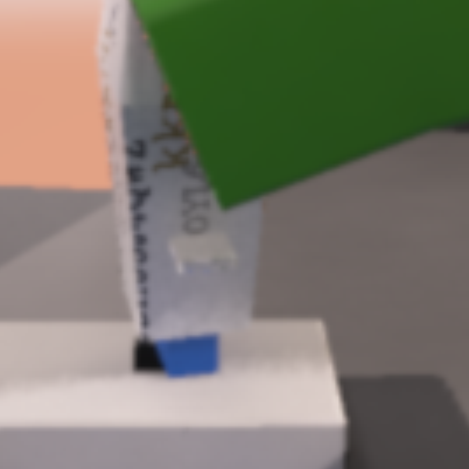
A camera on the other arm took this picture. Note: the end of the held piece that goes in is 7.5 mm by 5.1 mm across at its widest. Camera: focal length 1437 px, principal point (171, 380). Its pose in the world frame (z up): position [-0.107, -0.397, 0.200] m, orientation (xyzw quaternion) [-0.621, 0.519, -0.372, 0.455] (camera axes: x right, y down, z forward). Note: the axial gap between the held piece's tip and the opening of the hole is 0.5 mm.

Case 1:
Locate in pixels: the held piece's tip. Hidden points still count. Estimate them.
(185, 357)
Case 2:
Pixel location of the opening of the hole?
(160, 354)
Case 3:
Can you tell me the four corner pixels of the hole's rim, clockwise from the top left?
(134, 337), (186, 337), (187, 372), (132, 372)
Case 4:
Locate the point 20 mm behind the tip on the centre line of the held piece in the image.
(183, 175)
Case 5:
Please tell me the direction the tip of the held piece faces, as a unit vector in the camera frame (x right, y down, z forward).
[0.02, 0.84, 0.55]
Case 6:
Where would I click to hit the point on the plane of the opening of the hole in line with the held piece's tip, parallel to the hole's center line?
(185, 361)
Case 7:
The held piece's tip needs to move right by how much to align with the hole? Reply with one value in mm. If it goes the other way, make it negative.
-2.6
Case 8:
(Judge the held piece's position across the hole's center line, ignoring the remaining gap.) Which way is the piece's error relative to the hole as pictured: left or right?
Right
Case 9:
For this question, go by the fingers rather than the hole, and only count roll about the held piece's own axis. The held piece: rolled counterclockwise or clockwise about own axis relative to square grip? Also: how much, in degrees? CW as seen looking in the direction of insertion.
0 degrees
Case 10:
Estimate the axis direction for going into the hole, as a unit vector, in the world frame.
[0.17, 0.04, -0.98]
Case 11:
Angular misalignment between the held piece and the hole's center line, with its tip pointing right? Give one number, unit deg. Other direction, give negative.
1
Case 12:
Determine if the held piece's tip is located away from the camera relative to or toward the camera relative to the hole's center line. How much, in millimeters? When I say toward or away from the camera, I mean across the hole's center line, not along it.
toward, 1.7 mm
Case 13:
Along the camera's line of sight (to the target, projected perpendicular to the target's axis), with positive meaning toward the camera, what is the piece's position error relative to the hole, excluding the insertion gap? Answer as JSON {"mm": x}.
{"mm": 1.7}
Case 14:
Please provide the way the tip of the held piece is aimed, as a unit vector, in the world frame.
[0.26, 0.04, -0.96]
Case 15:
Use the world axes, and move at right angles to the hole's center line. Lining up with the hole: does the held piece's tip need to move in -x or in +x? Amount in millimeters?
+x, 1.2 mm
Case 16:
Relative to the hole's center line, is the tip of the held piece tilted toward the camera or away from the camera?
away
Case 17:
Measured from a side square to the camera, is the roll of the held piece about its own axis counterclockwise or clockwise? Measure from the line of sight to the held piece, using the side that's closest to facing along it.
counterclockwise
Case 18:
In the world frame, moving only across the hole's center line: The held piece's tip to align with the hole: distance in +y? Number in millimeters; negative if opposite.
2.8
